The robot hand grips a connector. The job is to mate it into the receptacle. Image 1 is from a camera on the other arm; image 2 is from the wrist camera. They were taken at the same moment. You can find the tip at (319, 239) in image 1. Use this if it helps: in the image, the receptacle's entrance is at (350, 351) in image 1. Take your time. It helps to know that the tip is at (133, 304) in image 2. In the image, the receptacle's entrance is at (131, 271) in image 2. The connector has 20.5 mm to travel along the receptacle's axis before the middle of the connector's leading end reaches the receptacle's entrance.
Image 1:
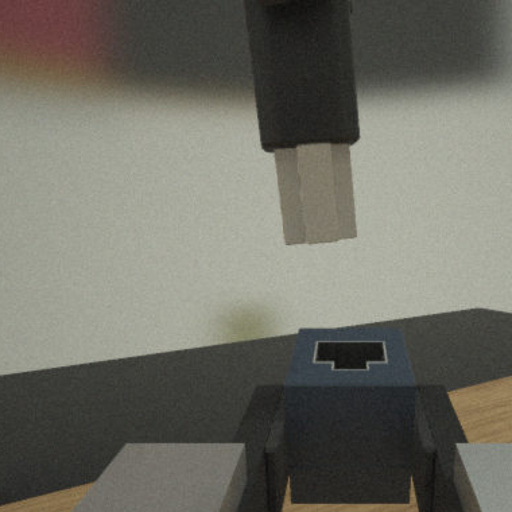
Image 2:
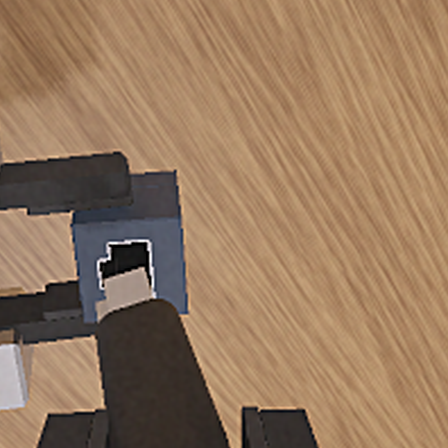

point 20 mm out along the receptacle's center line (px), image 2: (129, 331)

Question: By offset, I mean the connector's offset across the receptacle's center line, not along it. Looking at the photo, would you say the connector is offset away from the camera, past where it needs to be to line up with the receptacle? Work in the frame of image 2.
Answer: No

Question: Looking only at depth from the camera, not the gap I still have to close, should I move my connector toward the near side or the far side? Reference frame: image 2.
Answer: Toward the far side.
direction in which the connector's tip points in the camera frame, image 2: [-0.19, -0.30, 0.94]
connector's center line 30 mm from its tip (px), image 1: (300, 47)

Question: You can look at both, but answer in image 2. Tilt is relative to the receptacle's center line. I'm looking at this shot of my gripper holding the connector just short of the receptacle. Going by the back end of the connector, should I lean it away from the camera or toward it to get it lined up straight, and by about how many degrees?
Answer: Away from the camera, 5.9°

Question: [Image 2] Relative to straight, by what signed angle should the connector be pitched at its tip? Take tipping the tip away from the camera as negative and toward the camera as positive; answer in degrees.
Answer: +5.9°

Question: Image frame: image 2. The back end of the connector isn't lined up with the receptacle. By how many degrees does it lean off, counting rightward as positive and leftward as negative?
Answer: +7.0°

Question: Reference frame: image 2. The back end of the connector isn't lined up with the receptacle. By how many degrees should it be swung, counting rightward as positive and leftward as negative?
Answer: -7.0°
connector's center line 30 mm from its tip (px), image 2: (161, 412)
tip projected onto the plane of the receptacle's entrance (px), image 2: (134, 246)

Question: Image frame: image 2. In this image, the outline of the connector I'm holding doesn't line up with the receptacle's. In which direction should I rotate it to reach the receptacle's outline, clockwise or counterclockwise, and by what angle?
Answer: Clockwise, 10.7°.

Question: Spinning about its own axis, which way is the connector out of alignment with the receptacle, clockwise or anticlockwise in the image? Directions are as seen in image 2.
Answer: It's out anticlockwise.
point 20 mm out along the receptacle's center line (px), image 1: (350, 244)
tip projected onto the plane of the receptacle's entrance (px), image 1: (322, 348)

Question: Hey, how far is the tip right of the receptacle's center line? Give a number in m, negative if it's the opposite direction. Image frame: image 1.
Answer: -0.0051

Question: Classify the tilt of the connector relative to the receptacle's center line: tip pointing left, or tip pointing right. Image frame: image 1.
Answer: right

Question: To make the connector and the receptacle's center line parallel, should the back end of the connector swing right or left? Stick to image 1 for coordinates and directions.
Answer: right
